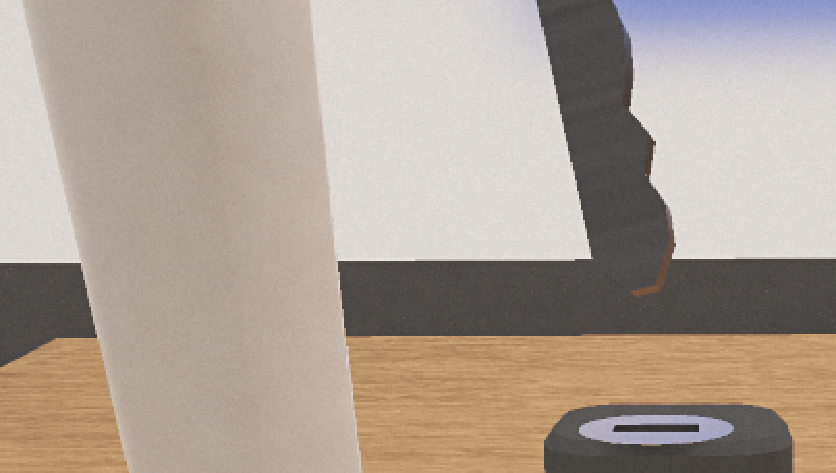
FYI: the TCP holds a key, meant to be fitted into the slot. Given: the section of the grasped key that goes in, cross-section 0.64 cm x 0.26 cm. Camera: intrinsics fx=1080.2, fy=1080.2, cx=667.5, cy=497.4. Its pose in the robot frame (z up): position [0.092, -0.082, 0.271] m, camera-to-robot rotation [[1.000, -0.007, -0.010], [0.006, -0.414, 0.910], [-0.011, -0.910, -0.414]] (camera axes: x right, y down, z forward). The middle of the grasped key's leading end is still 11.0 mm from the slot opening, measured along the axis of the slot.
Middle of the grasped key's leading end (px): (645,291)
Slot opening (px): (656,428)
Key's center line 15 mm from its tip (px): (603,94)
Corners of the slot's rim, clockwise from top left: (615,425), (698,425), (698,432), (612,432)
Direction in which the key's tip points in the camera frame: [0.21, 0.98, 0.01]
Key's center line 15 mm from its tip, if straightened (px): (642,77)
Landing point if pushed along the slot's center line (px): (647,435)

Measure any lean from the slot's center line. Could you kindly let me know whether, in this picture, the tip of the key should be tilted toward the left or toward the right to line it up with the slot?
The tip should be tilted toward the left.

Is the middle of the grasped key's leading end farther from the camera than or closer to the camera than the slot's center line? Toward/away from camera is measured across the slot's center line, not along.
Closer

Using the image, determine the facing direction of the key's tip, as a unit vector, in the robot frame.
[0.20, -0.39, -0.90]

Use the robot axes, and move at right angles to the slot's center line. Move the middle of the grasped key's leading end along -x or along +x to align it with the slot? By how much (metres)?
0.001 m +x

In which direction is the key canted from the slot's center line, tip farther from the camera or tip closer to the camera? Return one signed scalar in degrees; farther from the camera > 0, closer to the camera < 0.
-13.9

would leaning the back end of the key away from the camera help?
no

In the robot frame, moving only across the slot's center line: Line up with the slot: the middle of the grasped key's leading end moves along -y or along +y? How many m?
0.003 m +y

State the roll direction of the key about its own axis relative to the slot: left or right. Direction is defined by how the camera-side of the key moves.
Left

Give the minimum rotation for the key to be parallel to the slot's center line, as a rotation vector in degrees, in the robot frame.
[13, 12, -2]
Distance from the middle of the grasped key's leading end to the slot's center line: 0.003 m
